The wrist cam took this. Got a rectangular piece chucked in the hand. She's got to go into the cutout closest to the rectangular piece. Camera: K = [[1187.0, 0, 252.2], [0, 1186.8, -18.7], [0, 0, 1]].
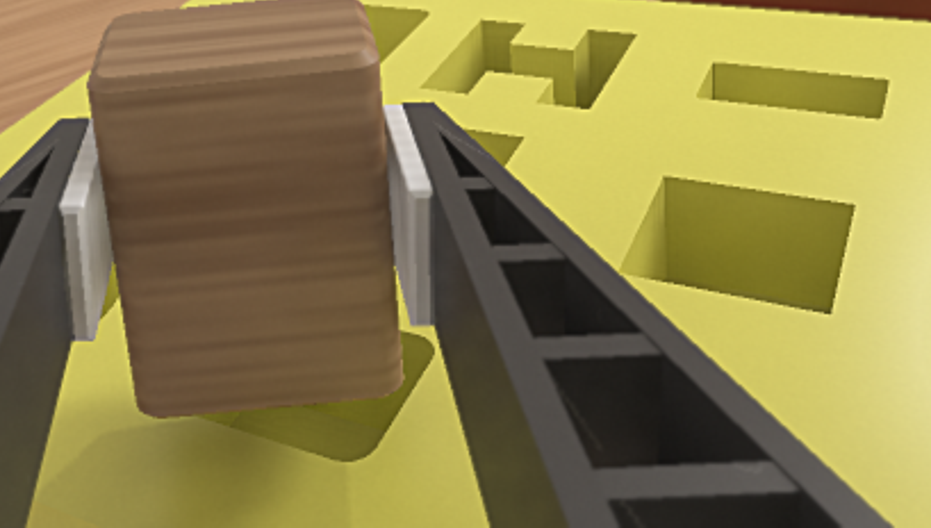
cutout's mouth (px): [293, 369]
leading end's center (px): [268, 354]
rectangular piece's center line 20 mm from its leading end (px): [248, 175]
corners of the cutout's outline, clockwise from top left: [237, 290], [444, 340], [362, 469], [140, 398]
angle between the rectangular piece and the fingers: 86.9 degrees
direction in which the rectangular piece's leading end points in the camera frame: [0.10, 0.95, 0.30]
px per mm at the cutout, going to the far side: 6.1
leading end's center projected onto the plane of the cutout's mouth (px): [278, 411]
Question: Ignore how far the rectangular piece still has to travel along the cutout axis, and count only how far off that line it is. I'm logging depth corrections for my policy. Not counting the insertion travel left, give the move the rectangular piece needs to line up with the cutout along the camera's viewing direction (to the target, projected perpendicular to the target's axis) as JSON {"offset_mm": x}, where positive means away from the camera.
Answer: {"offset_mm": 6.1}
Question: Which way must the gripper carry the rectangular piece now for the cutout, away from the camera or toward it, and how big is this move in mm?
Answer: Away from the camera, 6.1 mm.
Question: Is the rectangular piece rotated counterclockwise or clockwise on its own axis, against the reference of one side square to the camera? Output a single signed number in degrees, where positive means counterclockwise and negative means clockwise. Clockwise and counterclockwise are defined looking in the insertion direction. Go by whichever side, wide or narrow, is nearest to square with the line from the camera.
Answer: -2.8
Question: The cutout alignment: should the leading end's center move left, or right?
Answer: right
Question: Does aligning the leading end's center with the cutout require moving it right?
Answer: yes
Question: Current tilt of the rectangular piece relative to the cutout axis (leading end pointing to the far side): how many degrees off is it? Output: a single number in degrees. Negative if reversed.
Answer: -3.5
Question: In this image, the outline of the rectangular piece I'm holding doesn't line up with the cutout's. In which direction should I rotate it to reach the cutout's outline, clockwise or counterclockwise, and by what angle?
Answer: Clockwise, 31.8°.
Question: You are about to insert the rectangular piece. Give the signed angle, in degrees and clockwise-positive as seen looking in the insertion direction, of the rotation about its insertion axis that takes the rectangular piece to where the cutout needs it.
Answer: +31.8°
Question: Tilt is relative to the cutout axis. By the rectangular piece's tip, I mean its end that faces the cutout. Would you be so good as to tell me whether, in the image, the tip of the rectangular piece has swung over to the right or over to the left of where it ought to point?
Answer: It has swung 2.6° over to the left.
